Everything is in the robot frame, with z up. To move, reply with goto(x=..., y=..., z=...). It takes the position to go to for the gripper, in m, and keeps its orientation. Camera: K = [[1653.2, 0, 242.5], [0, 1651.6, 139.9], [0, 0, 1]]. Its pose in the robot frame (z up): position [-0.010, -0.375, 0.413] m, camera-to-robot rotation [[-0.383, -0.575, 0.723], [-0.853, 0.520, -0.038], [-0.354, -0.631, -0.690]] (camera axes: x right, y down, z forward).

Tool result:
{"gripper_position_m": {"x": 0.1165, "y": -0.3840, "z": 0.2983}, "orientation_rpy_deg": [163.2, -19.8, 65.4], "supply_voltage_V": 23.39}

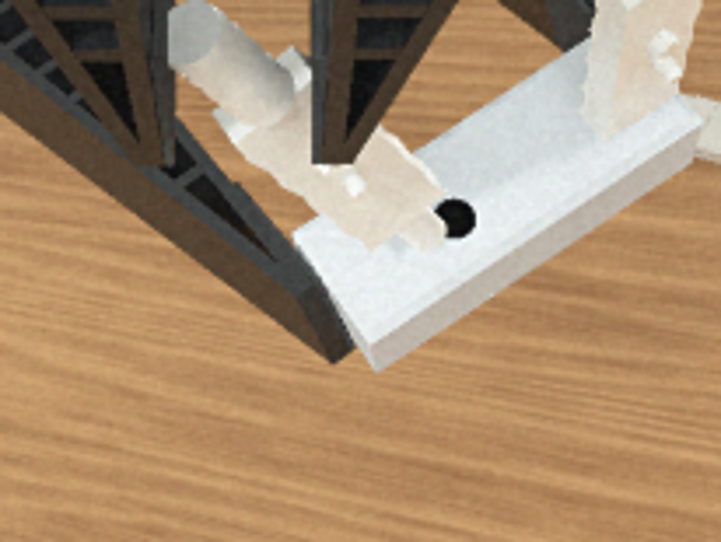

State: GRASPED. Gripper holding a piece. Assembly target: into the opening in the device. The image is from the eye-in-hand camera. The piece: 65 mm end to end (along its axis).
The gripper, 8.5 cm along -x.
goto(x=0.0315, y=-0.3840, z=0.2983)
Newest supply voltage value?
23.39 V
